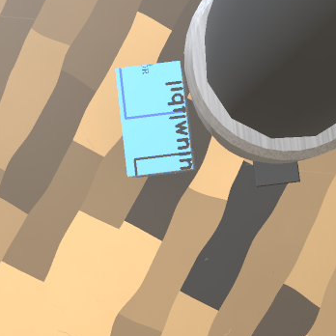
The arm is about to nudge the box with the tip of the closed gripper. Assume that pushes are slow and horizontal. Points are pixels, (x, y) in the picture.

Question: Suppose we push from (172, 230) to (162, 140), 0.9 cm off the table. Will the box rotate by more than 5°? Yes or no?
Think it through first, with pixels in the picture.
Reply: In the picture, it goes mostly up.
The center of mass is at (157, 122). Projected to the push's height, it's at (160, 125).
The push's line passes through the center of mass.
Pushing up, through the center of mass, slides it with almost no turn.
Answer: No
